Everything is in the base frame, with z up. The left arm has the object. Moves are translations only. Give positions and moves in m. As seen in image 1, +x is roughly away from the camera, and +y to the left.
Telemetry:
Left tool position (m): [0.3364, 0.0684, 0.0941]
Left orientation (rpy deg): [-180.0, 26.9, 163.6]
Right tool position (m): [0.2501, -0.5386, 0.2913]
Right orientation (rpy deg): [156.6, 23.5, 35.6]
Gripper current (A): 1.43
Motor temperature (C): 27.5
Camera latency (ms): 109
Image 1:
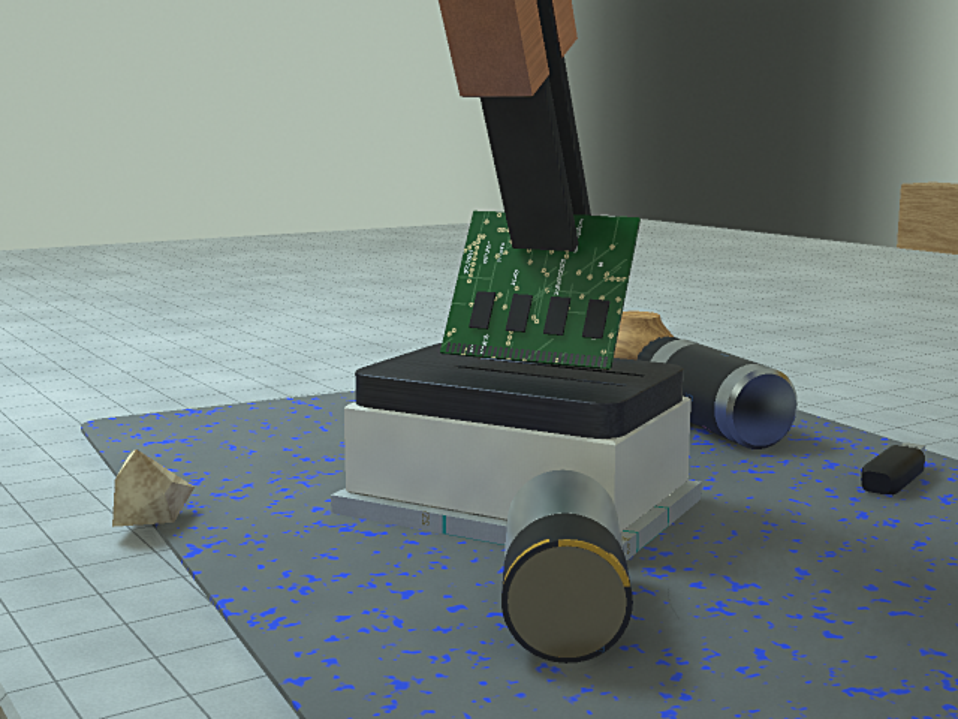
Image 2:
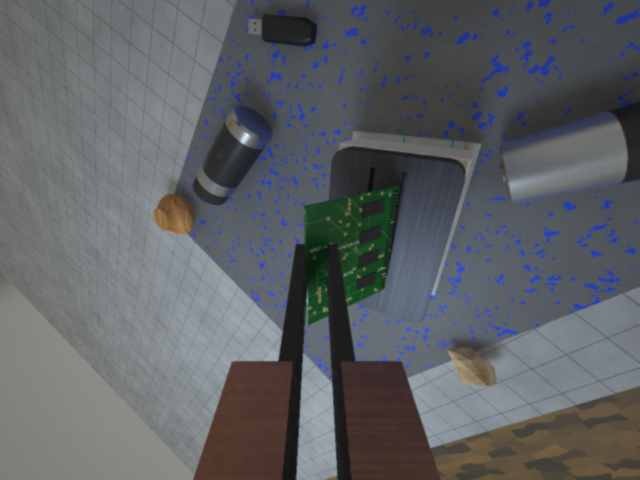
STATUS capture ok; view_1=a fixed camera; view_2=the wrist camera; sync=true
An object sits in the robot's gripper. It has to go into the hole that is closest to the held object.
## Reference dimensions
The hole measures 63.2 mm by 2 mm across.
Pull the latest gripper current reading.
1.43 A
